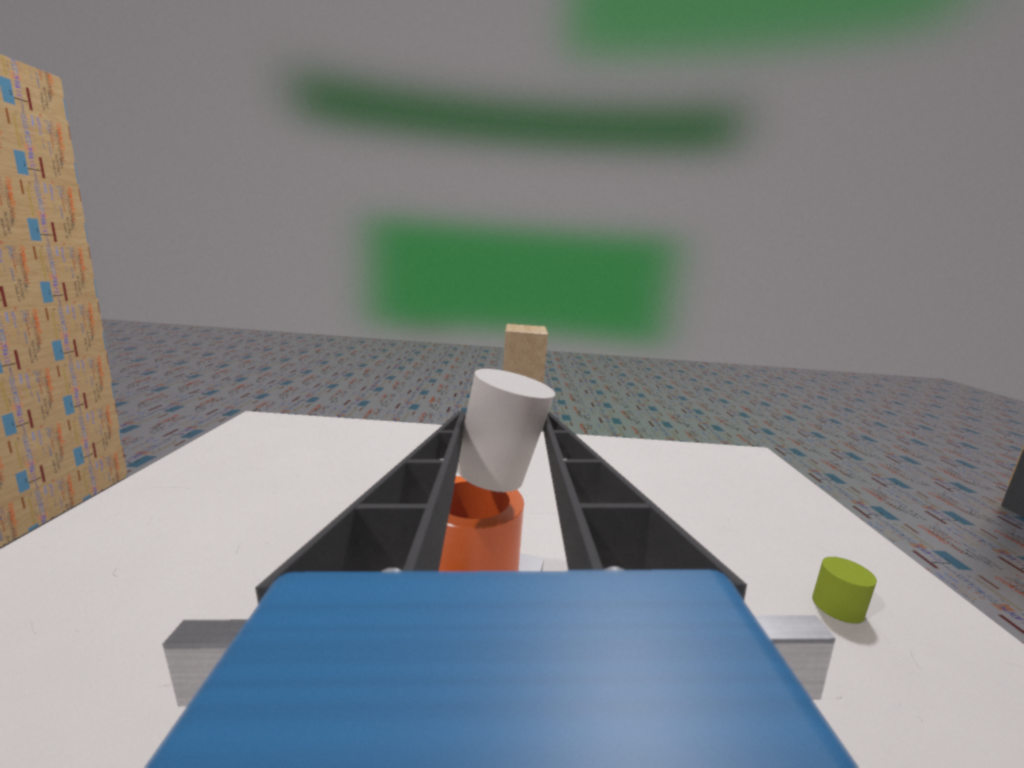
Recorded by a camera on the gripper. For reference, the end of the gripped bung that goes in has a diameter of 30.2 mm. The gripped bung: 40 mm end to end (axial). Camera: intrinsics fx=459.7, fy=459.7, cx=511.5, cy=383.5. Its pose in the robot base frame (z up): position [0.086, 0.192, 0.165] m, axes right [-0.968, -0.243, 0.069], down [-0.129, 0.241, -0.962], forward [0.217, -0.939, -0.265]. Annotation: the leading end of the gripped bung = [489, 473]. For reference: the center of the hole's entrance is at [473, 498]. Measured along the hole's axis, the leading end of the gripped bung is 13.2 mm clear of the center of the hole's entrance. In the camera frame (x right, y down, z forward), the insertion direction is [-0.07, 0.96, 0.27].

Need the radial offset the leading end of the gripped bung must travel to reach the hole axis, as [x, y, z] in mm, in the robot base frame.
[6.8, -0.9, 0.0]
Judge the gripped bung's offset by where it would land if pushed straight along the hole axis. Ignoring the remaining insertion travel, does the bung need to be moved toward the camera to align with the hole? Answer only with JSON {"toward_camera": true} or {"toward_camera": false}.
{"toward_camera": false}
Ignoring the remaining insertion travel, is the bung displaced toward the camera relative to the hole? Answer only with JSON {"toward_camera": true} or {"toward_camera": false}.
{"toward_camera": true}
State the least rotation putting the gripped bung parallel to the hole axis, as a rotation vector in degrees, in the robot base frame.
[-4, 10, 0]
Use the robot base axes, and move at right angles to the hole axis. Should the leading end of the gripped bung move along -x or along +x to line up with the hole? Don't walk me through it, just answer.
+x
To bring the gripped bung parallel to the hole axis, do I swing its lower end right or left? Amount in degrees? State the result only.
11.2 degrees right
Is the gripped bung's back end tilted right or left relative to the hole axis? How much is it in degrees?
11.2 degrees right
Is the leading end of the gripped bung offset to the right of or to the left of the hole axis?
right
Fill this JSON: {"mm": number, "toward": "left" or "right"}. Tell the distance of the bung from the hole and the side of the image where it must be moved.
{"mm": 6.3, "toward": "left"}
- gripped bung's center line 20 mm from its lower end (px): [502, 428]
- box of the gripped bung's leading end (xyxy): [455, 457, 522, 491]
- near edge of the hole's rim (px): [471, 518]
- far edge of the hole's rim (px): [474, 481]
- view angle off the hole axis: 60.4 degrees
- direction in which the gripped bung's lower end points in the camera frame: [-0.26, 0.94, 0.23]
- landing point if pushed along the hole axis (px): [487, 502]
